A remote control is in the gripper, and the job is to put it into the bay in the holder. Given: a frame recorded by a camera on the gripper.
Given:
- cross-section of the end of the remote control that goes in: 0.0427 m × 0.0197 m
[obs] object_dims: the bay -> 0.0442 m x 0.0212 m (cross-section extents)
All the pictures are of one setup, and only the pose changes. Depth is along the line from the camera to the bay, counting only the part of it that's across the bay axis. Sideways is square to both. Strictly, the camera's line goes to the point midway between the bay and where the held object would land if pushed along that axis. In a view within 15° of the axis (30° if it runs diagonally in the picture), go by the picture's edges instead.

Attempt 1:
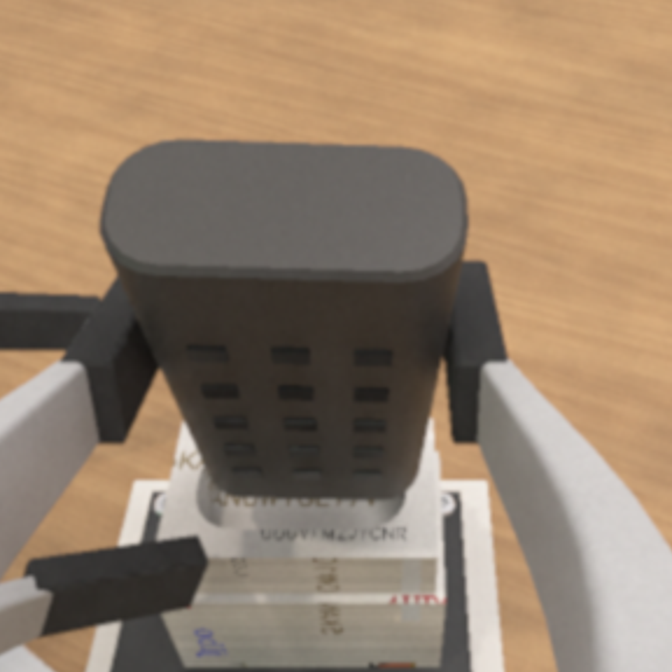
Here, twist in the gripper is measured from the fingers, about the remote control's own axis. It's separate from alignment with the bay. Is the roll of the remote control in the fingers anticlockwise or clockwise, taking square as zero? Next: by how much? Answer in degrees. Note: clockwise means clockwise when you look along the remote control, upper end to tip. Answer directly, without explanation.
0°

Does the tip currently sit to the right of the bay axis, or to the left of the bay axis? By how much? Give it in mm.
right, 3.3 mm

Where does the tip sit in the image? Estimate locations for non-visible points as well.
(314, 452)

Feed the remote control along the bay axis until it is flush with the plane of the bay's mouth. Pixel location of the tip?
(318, 482)

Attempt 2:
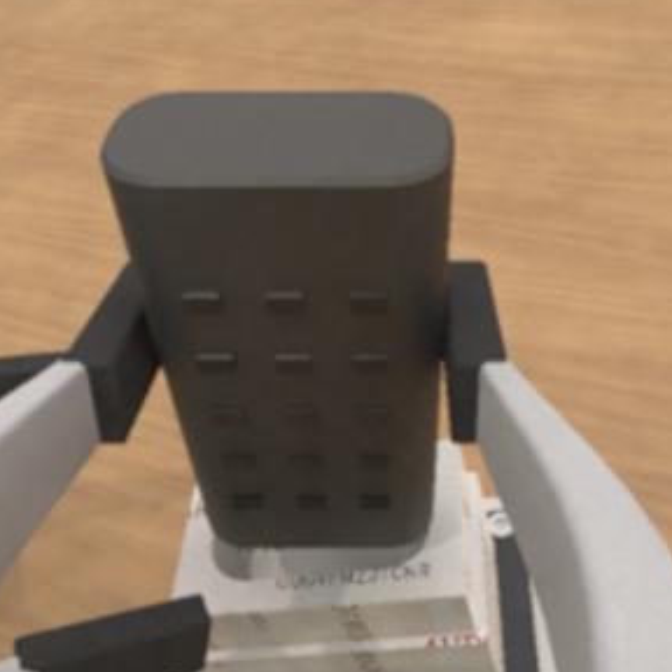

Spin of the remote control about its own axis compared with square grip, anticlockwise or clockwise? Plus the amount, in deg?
0°

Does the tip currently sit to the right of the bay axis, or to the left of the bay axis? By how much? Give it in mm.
right, 2.2 mm

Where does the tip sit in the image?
(322, 502)

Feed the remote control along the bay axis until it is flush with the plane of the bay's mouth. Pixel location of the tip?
(331, 521)

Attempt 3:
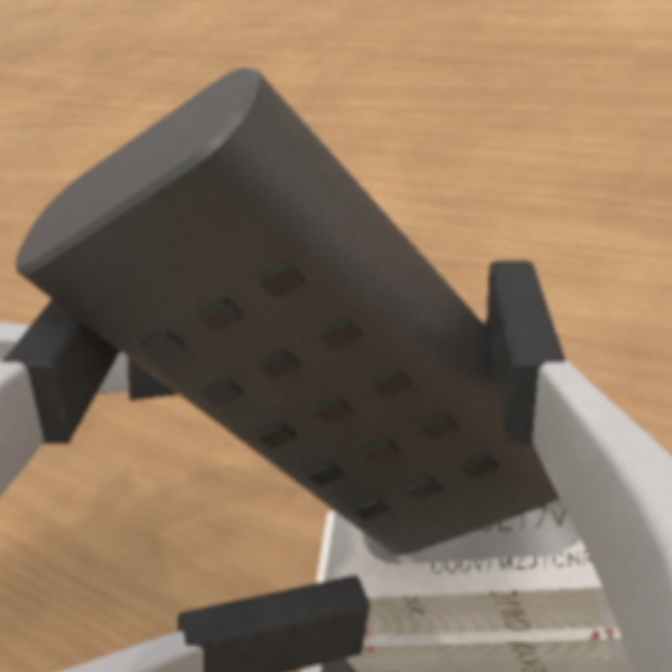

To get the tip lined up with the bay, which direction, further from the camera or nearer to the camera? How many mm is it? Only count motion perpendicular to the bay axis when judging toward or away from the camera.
further, 1.0 mm

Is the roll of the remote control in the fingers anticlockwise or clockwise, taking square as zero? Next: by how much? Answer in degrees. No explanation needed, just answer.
clockwise, 1°

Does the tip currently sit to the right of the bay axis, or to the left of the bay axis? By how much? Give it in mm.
right, 2.0 mm

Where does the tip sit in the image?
(475, 484)

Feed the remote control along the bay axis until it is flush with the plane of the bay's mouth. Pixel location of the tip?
(484, 507)

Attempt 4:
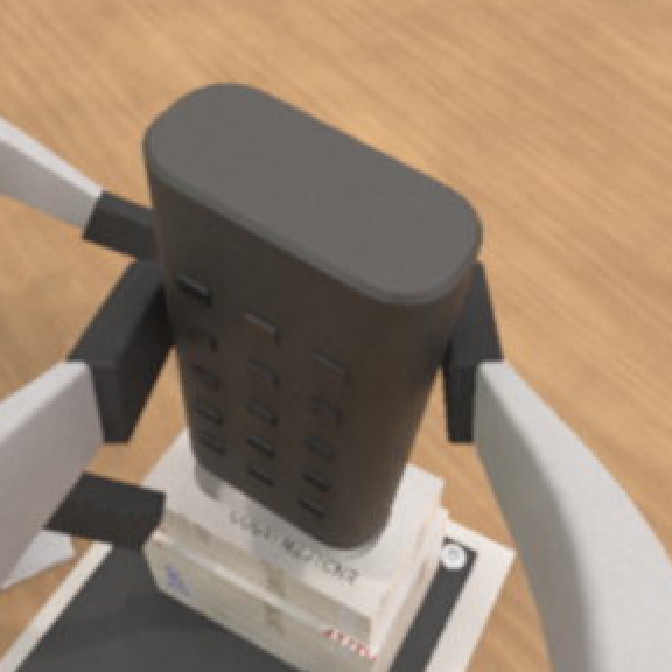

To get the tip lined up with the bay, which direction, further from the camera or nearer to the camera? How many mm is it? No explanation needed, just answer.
further, 3.5 mm

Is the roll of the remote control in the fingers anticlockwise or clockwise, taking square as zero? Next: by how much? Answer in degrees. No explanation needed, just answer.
clockwise, 30°

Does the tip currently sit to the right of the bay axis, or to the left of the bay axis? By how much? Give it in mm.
right, 0.3 mm

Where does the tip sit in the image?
(291, 467)

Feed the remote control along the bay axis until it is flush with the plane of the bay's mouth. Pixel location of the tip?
(294, 500)

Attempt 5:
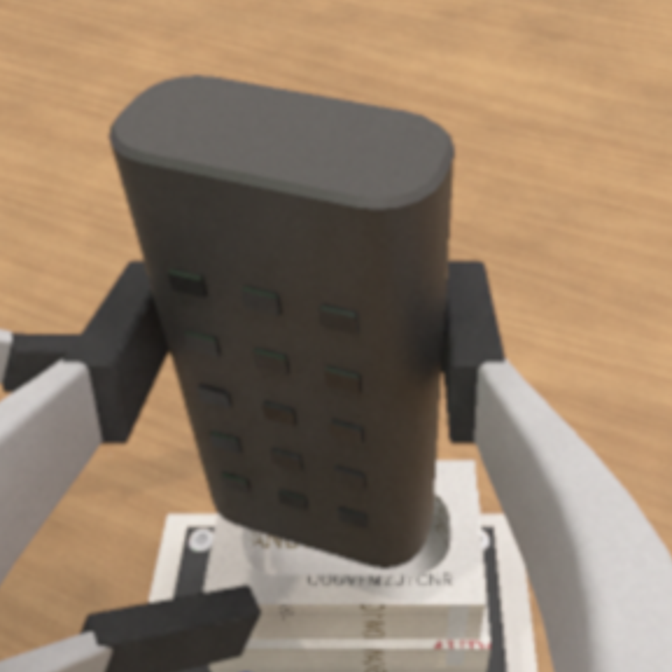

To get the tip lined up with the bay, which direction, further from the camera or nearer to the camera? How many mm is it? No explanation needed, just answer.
further, 5.2 mm

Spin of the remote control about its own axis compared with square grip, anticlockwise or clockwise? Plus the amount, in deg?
clockwise, 18°

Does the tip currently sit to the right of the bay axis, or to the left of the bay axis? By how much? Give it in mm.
left, 4.5 mm

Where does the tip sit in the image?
(322, 502)

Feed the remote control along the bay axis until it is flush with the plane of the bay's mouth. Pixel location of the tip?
(327, 553)

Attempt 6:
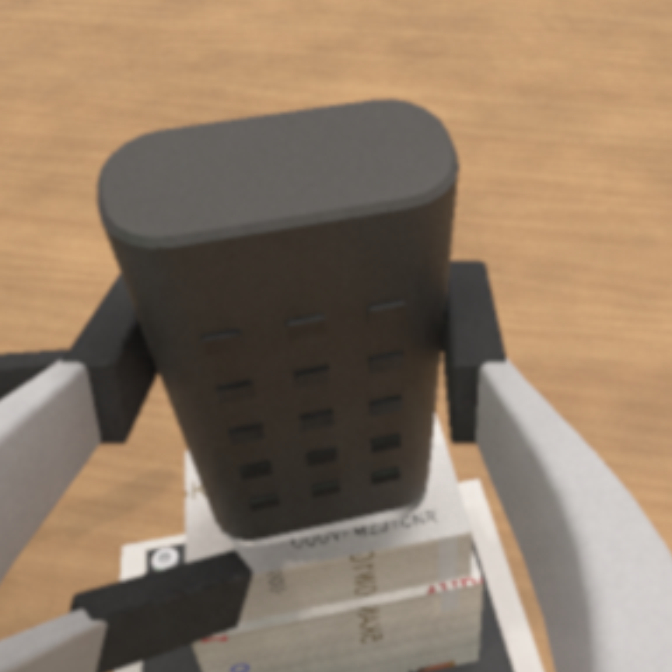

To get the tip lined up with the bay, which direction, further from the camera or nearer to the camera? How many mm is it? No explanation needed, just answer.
further, 5.4 mm

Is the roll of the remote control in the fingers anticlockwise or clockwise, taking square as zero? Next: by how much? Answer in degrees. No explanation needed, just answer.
anticlockwise, 13°

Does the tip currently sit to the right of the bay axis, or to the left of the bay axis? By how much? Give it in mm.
right, 0.1 mm

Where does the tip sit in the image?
(320, 479)

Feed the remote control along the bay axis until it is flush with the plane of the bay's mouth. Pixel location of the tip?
(325, 511)

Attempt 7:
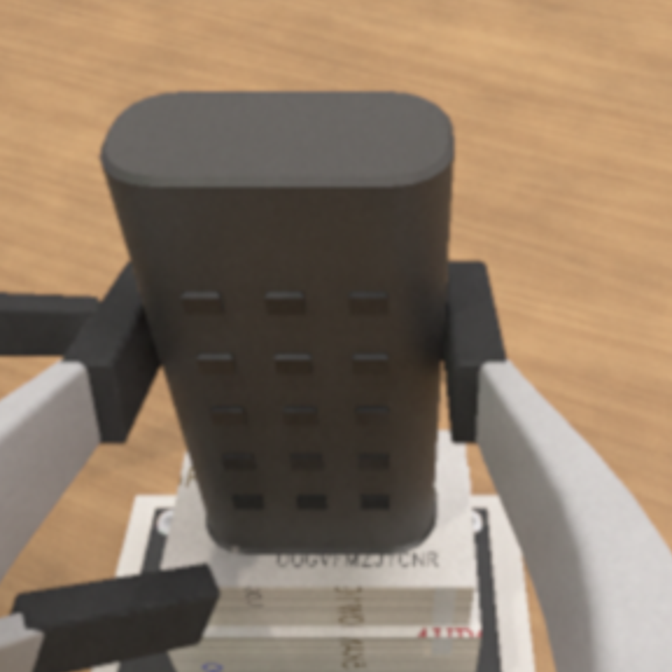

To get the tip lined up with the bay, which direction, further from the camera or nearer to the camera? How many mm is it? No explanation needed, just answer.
0.0 mm

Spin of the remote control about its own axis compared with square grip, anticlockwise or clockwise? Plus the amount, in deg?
0°

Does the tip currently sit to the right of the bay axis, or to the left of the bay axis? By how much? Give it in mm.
0.0 mm

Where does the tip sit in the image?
(322, 502)

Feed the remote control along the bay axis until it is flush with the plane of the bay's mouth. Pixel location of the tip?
(322, 503)

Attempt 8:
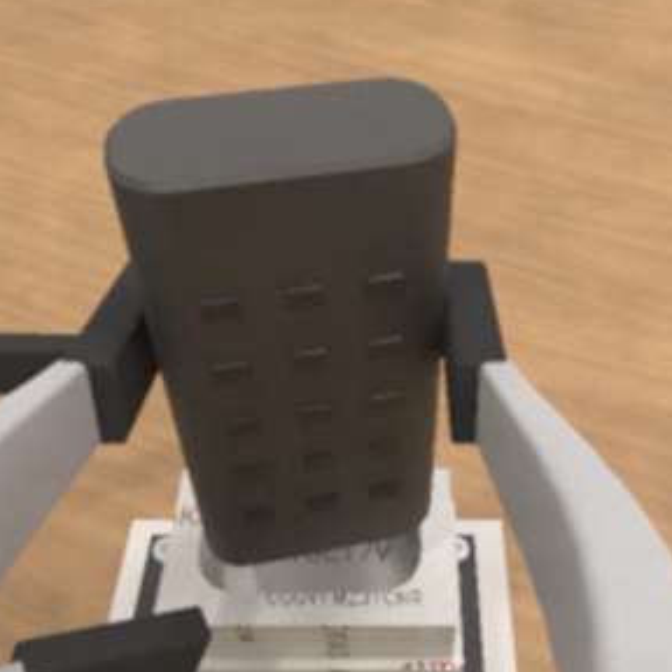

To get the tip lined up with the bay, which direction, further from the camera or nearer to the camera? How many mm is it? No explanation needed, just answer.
nearer, 0.5 mm

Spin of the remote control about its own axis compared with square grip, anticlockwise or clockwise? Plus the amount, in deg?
anticlockwise, 13°

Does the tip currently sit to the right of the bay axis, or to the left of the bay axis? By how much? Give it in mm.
right, 2.4 mm

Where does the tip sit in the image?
(318, 507)

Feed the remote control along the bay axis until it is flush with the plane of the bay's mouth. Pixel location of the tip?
(322, 537)
